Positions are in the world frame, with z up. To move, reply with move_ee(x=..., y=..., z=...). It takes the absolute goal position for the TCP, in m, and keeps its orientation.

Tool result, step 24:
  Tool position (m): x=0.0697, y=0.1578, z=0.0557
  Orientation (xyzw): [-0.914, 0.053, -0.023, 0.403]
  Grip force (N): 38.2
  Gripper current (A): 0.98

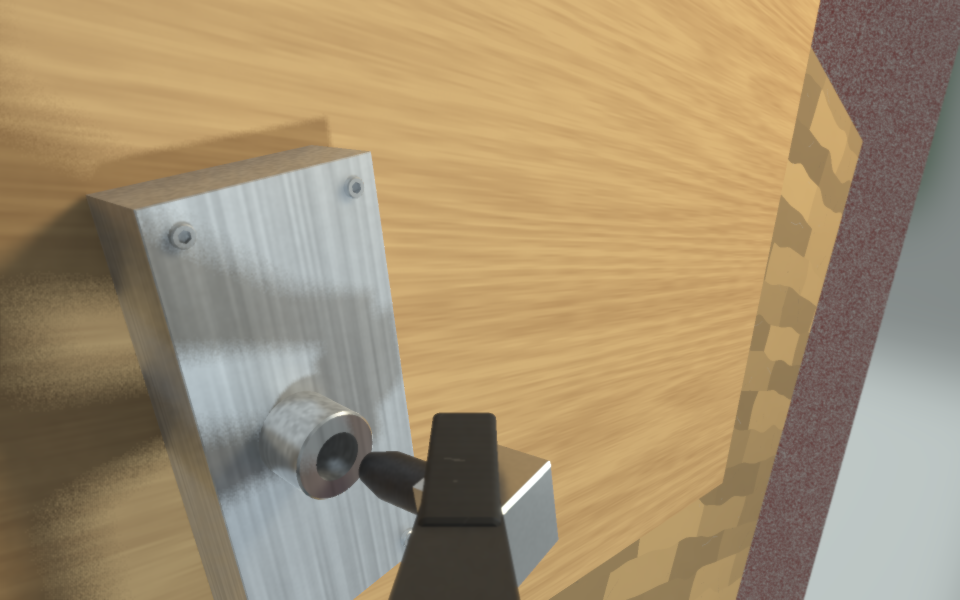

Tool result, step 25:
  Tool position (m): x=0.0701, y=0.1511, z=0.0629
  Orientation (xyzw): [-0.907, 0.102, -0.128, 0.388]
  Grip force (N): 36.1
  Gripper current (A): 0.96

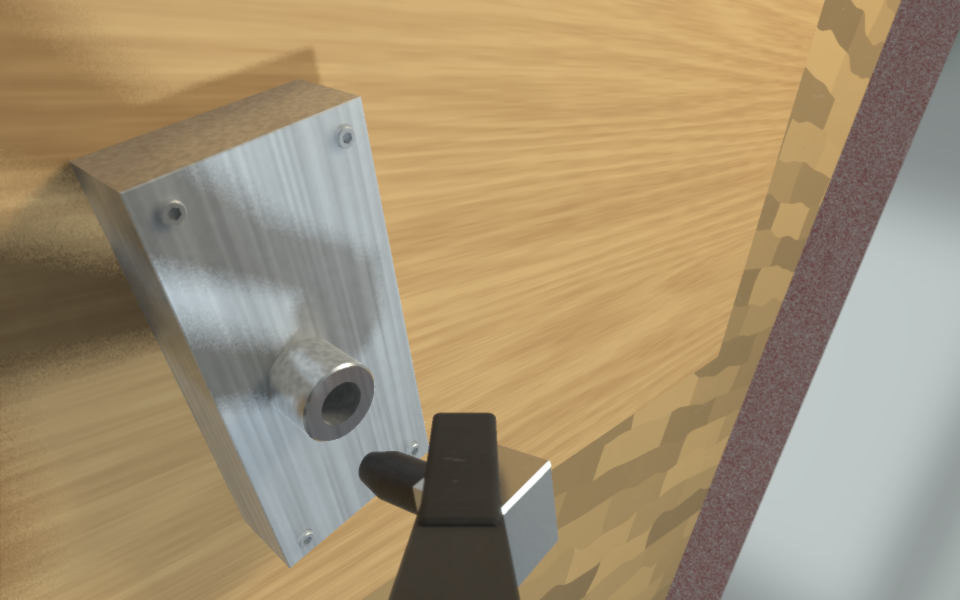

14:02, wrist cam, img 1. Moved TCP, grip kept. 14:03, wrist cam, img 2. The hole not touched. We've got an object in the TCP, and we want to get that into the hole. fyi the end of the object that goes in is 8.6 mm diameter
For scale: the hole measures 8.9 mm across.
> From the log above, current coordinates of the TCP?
x=0.0701, y=0.1511, z=0.0629
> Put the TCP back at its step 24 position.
move_ee(x=0.0697, y=0.1578, z=0.0557)
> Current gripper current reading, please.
0.96 A
